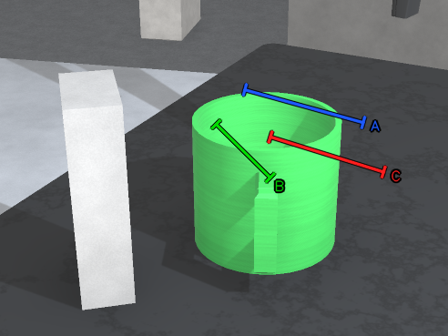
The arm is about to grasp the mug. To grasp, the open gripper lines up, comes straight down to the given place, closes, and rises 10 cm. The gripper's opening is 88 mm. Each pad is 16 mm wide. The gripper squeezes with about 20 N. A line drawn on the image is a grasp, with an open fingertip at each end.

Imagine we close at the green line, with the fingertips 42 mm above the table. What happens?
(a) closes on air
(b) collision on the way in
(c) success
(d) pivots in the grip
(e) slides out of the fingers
c
